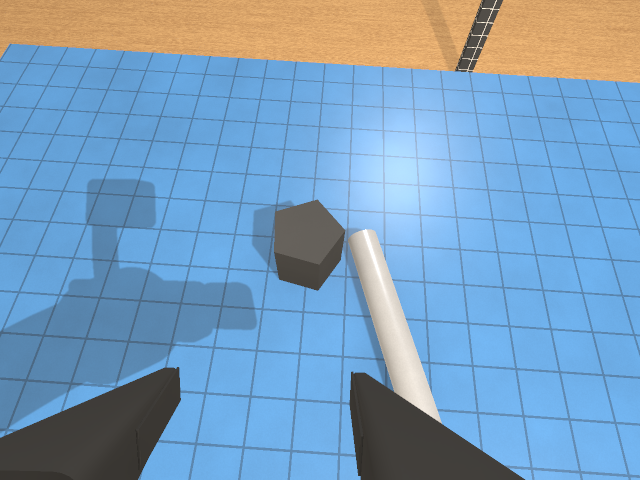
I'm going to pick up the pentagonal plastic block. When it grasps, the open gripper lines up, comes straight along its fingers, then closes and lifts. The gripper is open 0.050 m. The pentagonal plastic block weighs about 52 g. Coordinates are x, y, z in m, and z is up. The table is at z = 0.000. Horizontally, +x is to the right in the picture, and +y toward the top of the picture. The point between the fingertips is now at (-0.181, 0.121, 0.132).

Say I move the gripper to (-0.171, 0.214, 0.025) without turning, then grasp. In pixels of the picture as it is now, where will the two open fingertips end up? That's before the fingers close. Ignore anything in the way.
(268, 254) and (347, 257)

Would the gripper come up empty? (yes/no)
no
